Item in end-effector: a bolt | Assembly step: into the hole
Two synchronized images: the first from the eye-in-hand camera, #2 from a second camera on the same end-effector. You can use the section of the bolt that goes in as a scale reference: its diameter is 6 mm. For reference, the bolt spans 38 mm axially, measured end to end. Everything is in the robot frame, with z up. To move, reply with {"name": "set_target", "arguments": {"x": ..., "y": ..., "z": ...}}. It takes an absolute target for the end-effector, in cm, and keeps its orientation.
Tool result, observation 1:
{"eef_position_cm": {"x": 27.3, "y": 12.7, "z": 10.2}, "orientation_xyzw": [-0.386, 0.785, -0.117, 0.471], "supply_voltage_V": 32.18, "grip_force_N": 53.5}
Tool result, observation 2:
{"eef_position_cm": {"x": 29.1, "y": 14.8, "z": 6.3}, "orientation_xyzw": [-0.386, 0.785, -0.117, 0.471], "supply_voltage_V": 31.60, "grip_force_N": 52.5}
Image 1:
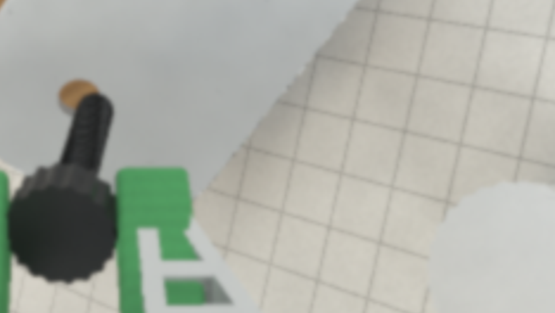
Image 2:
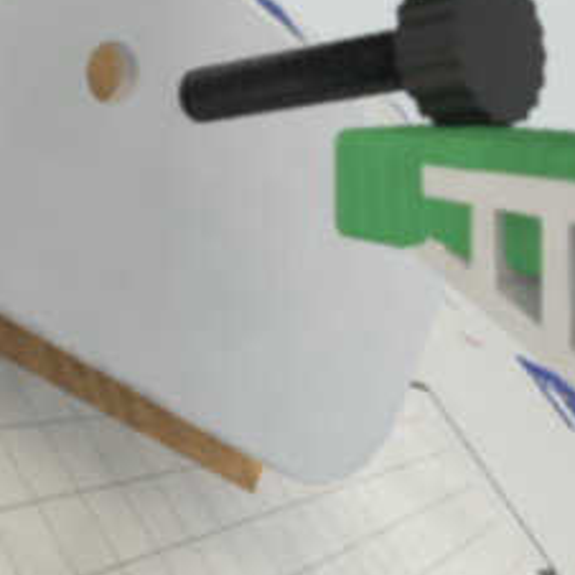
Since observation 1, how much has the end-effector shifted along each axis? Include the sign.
{"x": 1.8, "y": 2.1, "z": -3.9}
